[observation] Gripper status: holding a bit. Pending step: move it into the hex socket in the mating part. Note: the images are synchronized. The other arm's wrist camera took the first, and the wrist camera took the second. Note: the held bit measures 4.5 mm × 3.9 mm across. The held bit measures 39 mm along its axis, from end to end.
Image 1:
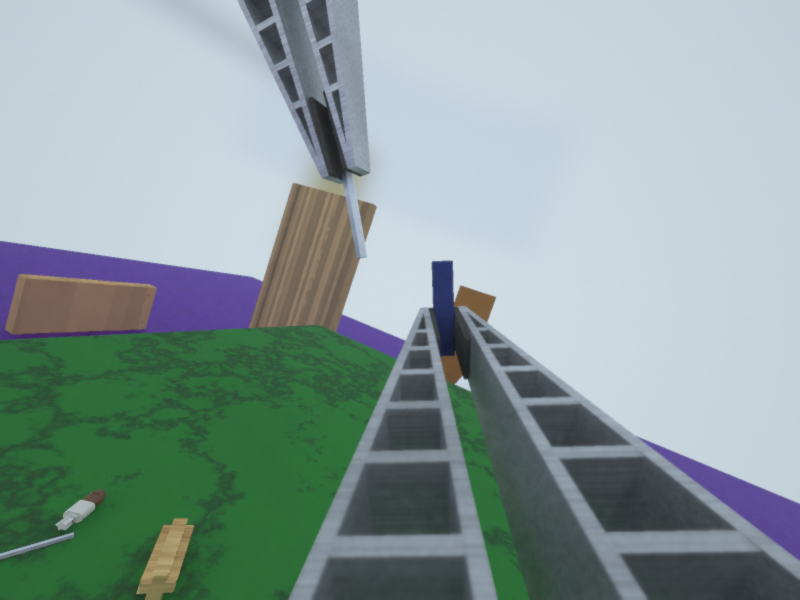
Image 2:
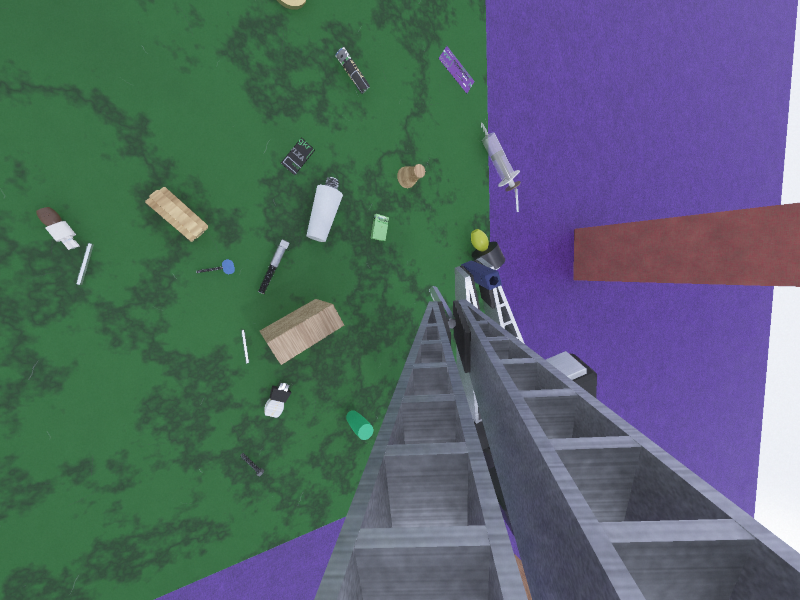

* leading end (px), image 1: (362, 257)
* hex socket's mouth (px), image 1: (441, 260)
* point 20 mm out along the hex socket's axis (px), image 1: (440, 205)
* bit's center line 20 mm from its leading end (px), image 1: (353, 207)
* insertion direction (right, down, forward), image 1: [0.04, 0.99, 0.11]
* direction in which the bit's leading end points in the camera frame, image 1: [0.16, 0.98, 0.14]
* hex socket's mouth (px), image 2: (493, 280)
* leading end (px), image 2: (433, 290)
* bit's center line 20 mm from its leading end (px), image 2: (441, 304)
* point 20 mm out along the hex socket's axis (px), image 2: (513, 290)
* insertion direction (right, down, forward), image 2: [-0.17, -0.27, 0.95]
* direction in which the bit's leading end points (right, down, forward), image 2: [-0.07, -0.34, 0.94]
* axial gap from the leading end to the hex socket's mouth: 2.5 mm
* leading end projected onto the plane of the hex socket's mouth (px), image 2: (432, 288)
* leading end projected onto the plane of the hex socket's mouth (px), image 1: (362, 264)
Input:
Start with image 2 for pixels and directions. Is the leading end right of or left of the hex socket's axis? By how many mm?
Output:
left, 31.9 mm
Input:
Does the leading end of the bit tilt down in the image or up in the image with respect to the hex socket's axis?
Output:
up
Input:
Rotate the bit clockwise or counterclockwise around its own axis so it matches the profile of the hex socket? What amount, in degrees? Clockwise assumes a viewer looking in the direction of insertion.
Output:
counterclockwise, 5 degrees
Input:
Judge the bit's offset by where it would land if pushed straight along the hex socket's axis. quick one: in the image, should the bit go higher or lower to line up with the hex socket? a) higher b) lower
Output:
a
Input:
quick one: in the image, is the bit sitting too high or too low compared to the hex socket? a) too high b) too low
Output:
b
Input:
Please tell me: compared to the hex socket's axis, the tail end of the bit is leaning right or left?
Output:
left
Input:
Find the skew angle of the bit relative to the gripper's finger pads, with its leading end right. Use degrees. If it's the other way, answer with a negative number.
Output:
-5
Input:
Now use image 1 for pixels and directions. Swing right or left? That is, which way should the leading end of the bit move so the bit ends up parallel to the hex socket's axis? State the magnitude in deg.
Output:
left, 7 degrees
